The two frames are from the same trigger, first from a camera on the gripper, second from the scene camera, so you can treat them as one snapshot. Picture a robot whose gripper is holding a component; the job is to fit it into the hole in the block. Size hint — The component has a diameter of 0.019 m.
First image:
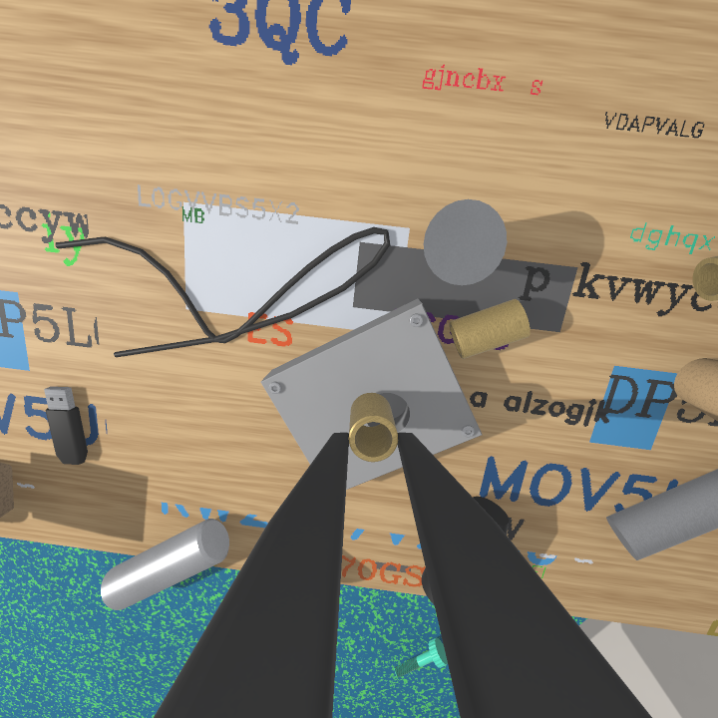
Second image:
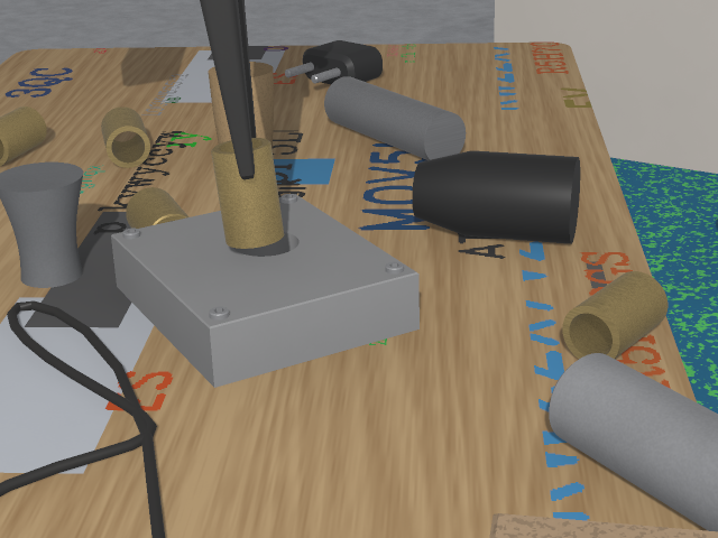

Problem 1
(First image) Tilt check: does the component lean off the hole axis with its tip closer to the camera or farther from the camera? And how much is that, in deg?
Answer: farther, 5°
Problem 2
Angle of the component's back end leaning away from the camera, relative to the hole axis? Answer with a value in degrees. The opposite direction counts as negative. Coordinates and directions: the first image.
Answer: -5
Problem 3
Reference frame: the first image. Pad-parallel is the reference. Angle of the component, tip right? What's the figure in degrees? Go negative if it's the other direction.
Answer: 0
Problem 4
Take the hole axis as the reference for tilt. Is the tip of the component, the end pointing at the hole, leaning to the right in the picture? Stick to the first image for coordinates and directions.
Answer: No
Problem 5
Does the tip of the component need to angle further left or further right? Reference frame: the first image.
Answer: Further right
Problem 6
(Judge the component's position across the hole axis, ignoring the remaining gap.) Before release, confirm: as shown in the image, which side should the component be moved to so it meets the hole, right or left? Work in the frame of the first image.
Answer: Right
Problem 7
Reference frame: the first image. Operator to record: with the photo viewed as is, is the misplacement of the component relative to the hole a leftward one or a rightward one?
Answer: Leftward
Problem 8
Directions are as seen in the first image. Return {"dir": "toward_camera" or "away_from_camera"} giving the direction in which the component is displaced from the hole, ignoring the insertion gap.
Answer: {"dir": "toward_camera"}
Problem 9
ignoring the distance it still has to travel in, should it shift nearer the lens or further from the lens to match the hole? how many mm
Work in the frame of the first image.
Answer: further from the lens, 3.2 mm
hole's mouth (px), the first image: (387, 414)
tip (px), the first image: (370, 412)
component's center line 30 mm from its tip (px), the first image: (373, 438)
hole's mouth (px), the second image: (266, 243)
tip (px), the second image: (255, 238)
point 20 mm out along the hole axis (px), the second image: (262, 186)
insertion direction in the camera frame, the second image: [0.03, 0.92, 0.40]
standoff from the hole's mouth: 5.2 mm
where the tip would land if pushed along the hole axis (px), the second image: (256, 252)
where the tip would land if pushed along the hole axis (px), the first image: (371, 407)
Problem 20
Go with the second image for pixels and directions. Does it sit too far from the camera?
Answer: No.
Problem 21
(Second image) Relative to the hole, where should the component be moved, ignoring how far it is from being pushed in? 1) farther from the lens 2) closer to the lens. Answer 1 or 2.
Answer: 1
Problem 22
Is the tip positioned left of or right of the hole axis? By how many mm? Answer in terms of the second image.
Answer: left, 3.5 mm
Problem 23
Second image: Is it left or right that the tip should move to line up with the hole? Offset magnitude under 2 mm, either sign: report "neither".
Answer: right
